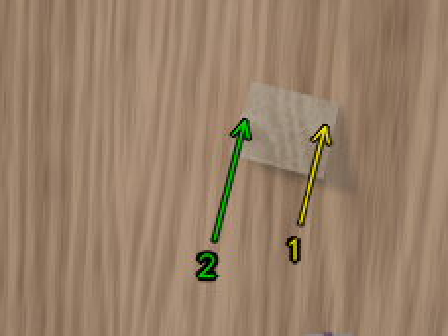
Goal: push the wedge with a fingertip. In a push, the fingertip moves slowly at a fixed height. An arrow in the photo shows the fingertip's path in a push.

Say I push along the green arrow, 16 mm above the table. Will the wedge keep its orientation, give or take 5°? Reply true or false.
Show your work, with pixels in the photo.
The push goes from [214, 239] to [244, 121].
In the photo, it goes mostly up.
The center of mass is at [283, 138].
The push's line passes left of the center of mass.
Pushing up, left of the center of mass, turns it clockwise.
Answer: false
